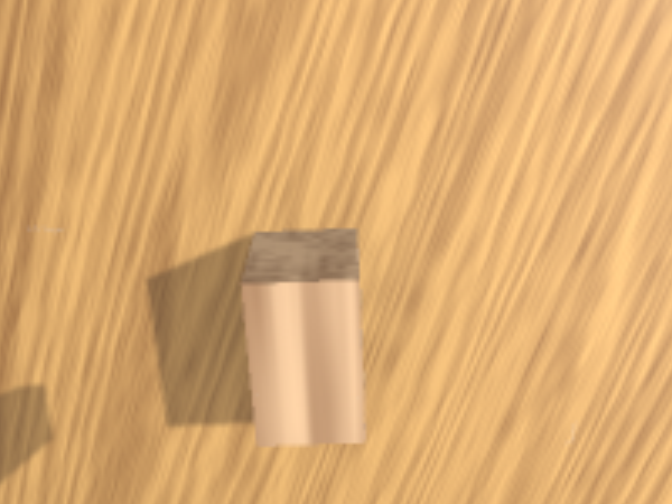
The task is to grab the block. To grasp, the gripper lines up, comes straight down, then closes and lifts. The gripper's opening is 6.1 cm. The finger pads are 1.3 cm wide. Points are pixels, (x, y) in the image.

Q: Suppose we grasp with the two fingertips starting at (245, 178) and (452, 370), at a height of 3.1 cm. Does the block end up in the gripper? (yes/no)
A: no
